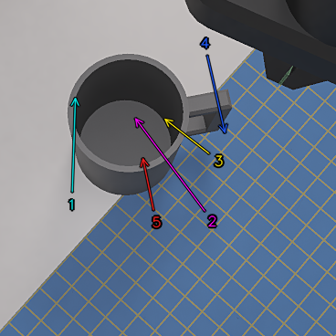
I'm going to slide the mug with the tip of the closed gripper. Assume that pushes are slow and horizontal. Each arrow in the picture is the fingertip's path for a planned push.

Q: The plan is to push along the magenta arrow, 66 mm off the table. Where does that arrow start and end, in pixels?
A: From (204, 211) to (135, 118)

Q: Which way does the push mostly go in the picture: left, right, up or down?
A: up

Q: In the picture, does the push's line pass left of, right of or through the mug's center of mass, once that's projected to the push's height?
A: Through it

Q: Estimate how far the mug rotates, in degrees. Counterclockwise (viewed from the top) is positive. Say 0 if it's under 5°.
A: 0
